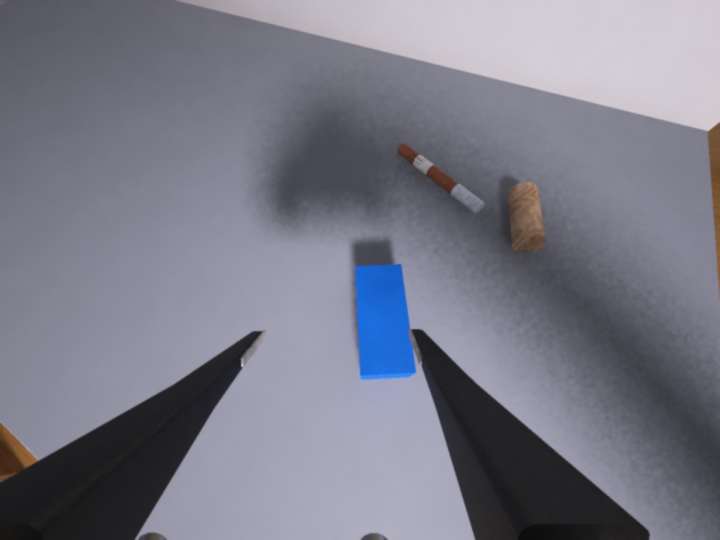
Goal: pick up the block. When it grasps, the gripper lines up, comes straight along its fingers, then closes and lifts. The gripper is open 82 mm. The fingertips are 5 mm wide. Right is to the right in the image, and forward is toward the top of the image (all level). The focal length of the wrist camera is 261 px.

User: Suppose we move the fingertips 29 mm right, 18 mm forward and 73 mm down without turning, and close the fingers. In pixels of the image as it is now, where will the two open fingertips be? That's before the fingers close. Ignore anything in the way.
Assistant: [332, 333] and [429, 332]

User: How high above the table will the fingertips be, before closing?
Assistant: 38 mm

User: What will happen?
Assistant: It's held firmly, and lifts cleanly.

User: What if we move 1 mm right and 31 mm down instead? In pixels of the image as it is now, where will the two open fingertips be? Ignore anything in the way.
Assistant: [282, 344] and [403, 343]

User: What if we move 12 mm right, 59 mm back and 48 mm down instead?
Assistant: [295, 445] and [424, 444]

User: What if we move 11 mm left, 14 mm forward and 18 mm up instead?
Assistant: [238, 299] and [390, 297]

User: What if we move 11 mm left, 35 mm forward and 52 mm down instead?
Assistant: [281, 305] and [381, 304]
